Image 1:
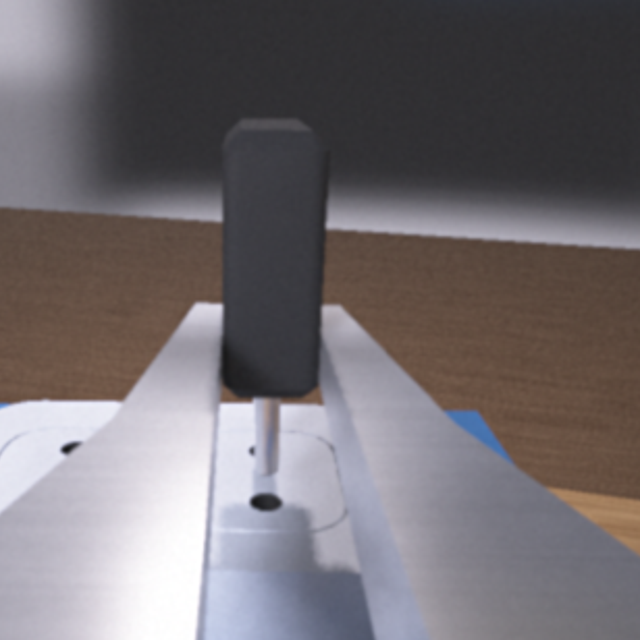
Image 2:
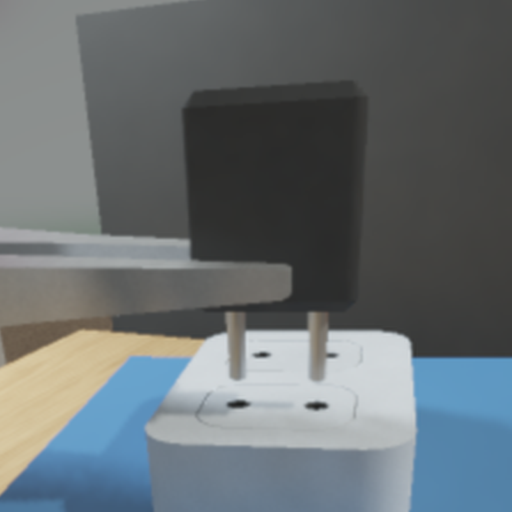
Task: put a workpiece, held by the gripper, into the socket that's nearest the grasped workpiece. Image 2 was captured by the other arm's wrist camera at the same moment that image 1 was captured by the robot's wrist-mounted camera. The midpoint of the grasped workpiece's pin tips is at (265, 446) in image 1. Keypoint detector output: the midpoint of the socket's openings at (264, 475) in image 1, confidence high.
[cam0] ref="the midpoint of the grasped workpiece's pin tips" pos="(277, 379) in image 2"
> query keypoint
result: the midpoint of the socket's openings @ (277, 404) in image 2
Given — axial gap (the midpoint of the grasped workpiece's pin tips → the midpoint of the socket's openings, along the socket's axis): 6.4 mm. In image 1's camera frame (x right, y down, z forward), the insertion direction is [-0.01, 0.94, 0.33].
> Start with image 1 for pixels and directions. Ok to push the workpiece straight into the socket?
Yes. It's lined up and straight, so slide it straight in.
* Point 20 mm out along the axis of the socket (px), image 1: (267, 382)
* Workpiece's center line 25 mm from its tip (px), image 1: (267, 324)
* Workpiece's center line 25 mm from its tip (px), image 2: (276, 270)
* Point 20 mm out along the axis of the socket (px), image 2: (276, 322)
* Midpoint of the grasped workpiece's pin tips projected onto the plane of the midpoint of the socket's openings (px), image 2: (277, 404)
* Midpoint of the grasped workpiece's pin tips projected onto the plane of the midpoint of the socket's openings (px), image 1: (264, 475)
